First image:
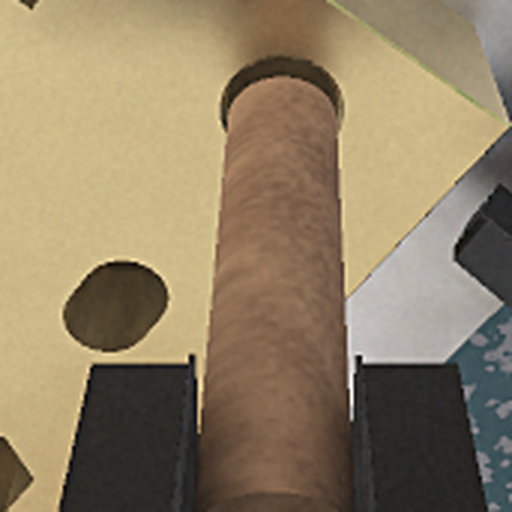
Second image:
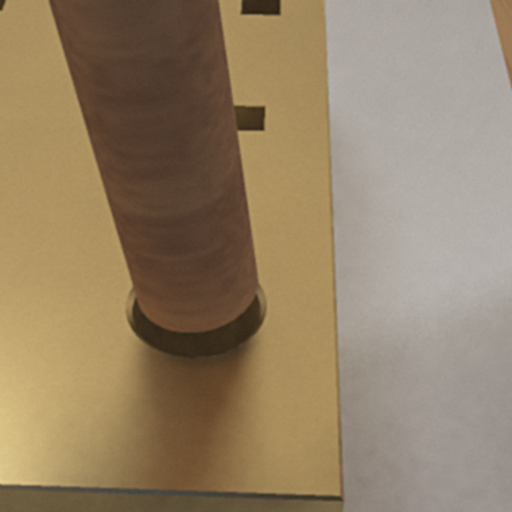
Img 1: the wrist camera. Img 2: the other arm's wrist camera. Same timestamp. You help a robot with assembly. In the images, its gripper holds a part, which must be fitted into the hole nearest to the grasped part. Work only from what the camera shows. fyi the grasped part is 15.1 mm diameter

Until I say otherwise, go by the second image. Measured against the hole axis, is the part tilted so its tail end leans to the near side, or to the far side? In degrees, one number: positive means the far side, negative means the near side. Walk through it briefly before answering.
If it were straight, the part would be seen about 46° from end-on
It's seen about 43° from end-on
Its tail end leans 46 - 43 = 3° to the near side, so its tip points to the far side
Answer: -3
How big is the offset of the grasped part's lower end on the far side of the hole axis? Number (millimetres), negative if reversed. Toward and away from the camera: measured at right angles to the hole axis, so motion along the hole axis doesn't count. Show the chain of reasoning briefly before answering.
The second image: tip at (197, 284), hole at (196, 305)
The first image: tip at (282, 122), hole at (282, 111)
Let g be the gap along the axis, d the offset away from the second image's camera, and s the offset to the right in the second image
s ≈ 0.2 mm
In the second image it looks 2.5 mm out along the axis: 0.7 g + 0.71 d = 2.5
In the first image it looks 1.5 mm out along the axis: 0.49 g - 0.45 d - 0.75 s = 1.5
Solving: g = 3.5 mm, d = 0.1 mm
Answer: 0.1
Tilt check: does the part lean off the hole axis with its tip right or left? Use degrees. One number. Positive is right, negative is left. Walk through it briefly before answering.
Tip at (197, 284)
30 mm back along its center line: (152, 79)
If it were straight, that would be at (187, 66)
The difference has a component of 35.7 px left
At about 10.19 px/mm, that's 35.7 / 10.19 = 3.5 mm
Its tail end leans asin(3.5 / 30) = 7° that way, so its tip points right
Answer: 7
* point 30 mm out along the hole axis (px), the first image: (281, 238)
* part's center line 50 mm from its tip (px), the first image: (275, 428)
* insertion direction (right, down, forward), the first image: [-0.02, -0.41, 0.91]
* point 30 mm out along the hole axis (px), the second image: (187, 97)
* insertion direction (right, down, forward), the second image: [0.01, 0.65, 0.76]
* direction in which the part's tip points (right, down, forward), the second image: [0.12, 0.60, 0.79]
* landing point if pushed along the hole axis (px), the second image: (197, 304)
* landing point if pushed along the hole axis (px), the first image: (282, 109)
